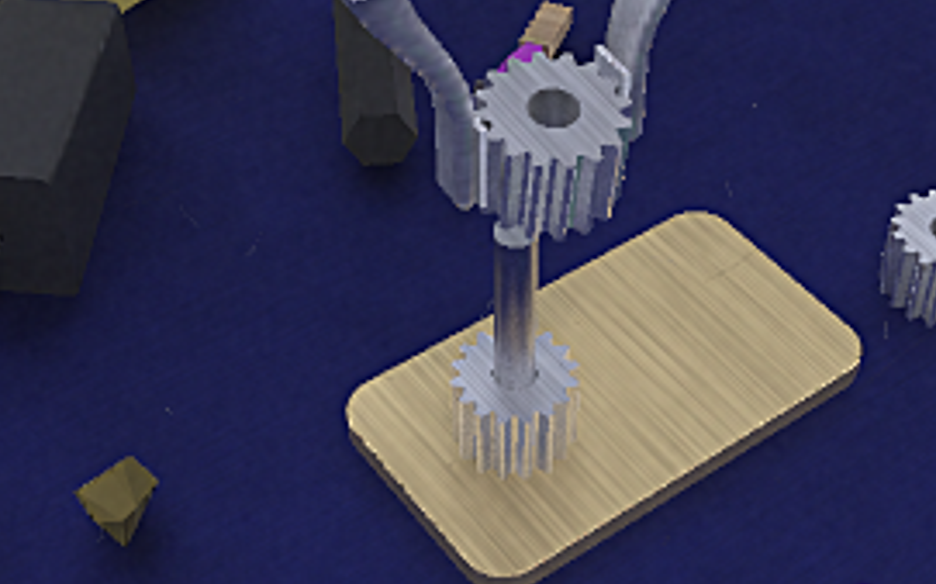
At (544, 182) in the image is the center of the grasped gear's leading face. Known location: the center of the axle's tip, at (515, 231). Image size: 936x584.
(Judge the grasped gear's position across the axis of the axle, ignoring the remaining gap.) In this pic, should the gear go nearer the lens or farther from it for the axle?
Farther
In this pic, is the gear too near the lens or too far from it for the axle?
Too near
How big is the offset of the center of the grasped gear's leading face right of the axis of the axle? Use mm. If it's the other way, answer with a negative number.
4.6
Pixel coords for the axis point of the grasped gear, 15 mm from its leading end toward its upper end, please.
(552, 116)
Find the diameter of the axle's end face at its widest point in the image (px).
45 px
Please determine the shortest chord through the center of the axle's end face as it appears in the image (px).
32 px
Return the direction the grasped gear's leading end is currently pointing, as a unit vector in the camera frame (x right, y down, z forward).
[-0.08, 0.60, 0.80]
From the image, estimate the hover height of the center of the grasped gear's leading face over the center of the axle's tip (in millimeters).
19.0 mm
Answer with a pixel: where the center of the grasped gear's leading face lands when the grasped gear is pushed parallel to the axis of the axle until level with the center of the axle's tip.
(542, 265)
